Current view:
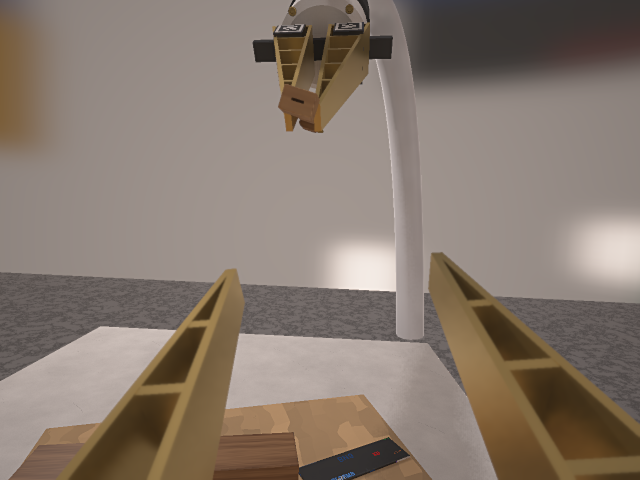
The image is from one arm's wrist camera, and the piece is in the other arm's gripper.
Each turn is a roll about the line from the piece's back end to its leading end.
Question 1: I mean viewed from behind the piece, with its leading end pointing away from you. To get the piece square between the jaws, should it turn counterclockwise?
No

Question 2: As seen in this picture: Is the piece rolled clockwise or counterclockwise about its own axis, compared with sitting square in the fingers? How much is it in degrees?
Clockwise, 17°

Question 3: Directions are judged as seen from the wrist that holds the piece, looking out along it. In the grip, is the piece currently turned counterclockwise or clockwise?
Counterclockwise

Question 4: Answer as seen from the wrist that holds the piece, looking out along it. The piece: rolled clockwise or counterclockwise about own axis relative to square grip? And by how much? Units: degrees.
Counterclockwise, 17°
